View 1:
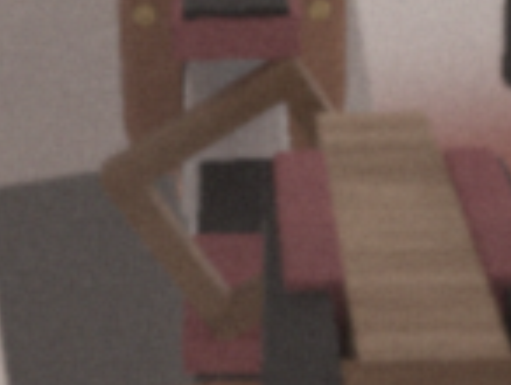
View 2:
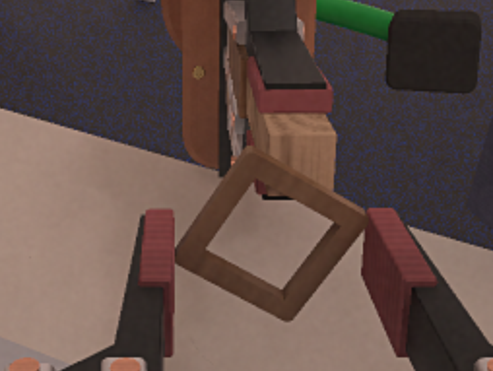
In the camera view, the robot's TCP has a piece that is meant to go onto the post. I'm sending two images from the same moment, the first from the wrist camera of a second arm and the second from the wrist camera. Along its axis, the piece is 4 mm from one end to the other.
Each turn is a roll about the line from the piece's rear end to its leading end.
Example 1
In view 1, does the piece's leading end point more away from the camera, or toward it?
toward

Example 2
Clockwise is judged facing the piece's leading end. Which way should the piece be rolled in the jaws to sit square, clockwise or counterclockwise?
clockwise

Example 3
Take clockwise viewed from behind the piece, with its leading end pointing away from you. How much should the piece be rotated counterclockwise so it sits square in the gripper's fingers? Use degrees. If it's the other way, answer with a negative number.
32

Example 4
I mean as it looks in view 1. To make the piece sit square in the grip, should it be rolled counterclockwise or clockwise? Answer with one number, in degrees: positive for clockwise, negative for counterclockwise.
32
